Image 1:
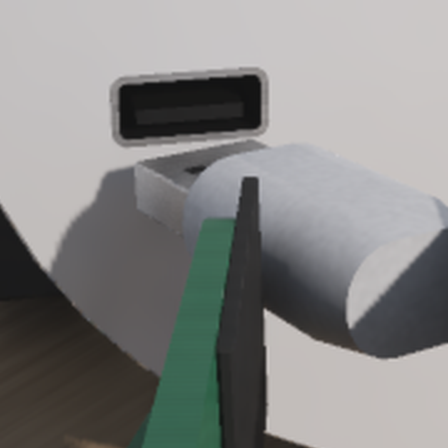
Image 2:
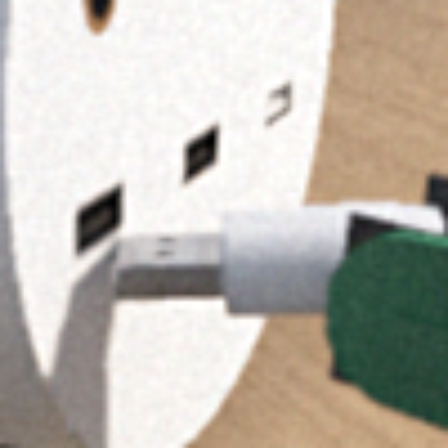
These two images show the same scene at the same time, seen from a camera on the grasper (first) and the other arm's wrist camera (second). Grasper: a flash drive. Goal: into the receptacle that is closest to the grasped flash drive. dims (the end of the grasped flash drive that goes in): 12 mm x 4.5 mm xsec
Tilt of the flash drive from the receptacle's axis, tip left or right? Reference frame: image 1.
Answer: left
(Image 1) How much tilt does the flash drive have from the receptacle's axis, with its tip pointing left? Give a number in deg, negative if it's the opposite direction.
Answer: 20
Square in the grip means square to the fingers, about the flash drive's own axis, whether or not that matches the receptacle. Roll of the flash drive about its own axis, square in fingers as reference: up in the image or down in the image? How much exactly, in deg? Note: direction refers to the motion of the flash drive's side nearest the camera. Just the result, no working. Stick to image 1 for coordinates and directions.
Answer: down, 1°
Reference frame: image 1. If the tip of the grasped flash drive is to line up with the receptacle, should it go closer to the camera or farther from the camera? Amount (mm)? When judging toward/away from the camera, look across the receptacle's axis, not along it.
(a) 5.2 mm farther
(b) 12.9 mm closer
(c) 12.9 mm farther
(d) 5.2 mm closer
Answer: d
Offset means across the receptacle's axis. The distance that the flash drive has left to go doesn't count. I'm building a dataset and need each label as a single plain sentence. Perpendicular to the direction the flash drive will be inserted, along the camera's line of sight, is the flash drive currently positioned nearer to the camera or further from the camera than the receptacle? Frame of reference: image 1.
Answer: It is positioned further from the camera.
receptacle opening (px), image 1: [190, 107]
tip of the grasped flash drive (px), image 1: [195, 173]
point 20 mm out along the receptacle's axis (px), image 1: [224, 189]
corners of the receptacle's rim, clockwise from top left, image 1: [117, 84], [260, 73], [261, 129], [120, 140]
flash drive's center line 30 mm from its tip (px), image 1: [380, 269]
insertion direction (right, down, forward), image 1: [-0.21, -0.30, 0.93]
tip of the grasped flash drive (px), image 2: [117, 268]
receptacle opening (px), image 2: [99, 218]
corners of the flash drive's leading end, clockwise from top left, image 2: [120, 233], [122, 270], [114, 304], [111, 265]
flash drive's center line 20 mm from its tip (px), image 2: [295, 260]
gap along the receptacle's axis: 2.2 mm
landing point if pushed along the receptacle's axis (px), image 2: [99, 265]
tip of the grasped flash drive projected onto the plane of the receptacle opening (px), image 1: [192, 164]
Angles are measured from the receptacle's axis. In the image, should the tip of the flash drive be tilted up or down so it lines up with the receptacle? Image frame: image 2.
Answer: up
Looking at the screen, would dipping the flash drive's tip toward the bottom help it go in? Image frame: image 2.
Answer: No
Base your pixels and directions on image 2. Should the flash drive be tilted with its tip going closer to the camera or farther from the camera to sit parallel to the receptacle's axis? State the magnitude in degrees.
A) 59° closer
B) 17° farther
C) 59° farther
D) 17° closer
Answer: B
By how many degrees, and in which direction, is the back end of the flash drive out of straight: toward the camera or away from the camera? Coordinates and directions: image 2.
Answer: 17°, away from the camera
